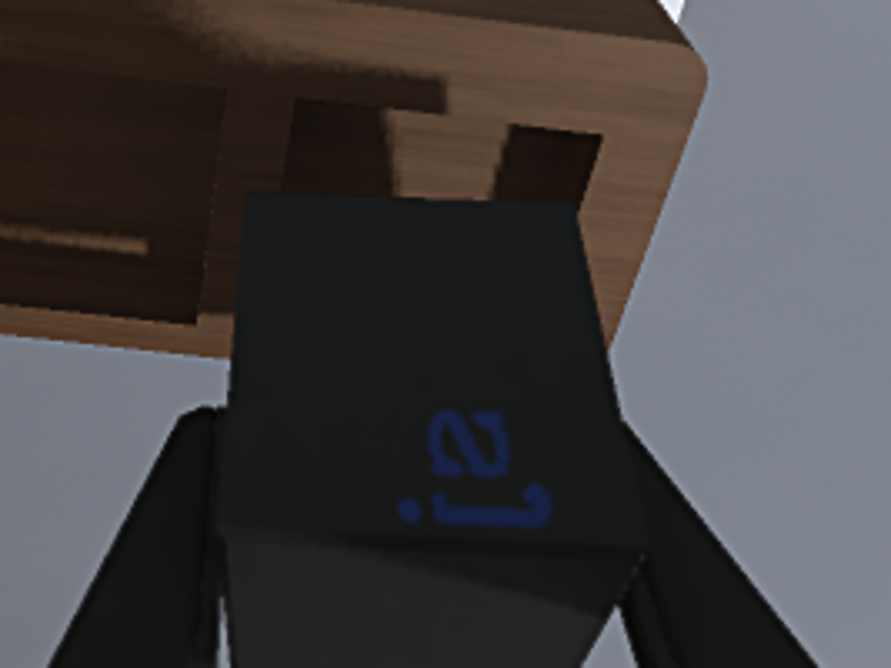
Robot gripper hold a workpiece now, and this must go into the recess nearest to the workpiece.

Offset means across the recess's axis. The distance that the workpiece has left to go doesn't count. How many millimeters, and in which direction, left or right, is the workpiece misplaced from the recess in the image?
3.6 mm, left
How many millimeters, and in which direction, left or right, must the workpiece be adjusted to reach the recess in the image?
3.6 mm, right
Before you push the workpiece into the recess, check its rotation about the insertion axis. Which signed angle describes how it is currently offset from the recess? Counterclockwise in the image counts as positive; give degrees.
+7°
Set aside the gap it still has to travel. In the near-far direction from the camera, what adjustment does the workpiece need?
Move it farther from the camera.
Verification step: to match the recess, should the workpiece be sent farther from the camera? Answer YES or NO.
YES
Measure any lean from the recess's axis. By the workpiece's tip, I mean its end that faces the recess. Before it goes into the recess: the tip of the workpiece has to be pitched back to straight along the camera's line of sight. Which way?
Away from the lens
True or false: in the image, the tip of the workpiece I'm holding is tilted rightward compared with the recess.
True
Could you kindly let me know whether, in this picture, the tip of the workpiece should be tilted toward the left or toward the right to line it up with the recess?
The tip should be tilted toward the left.
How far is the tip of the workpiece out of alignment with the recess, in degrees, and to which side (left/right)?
4 degrees, right
